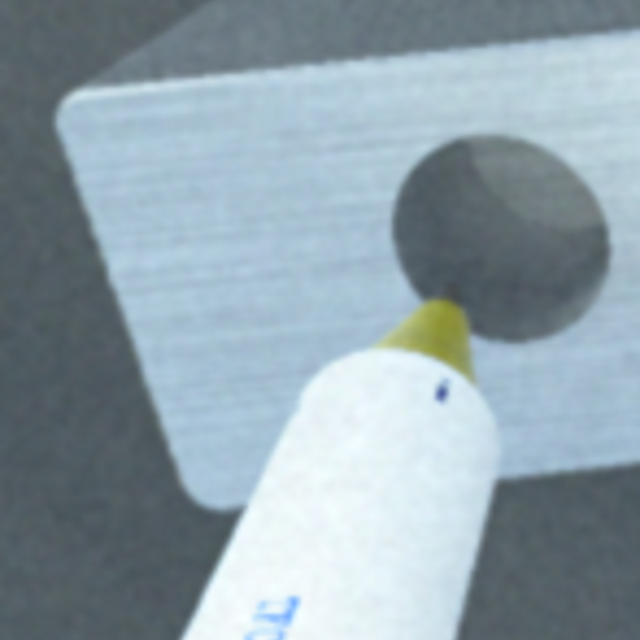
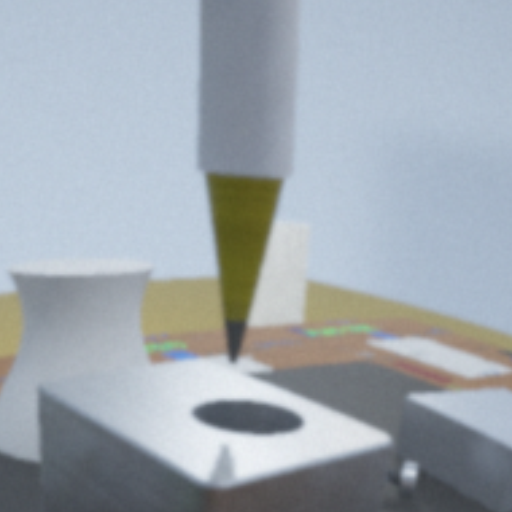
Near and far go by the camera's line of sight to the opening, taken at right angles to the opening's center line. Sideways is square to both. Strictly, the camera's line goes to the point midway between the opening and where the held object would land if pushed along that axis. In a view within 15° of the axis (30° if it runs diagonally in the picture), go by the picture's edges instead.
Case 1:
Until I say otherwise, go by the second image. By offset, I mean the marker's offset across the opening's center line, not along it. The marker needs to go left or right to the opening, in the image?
Right

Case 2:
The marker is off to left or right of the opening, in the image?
Left

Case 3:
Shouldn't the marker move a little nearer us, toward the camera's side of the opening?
Yes

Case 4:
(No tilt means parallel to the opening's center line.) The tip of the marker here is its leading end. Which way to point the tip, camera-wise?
Toward the camera.

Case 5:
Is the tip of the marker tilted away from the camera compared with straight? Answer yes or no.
yes
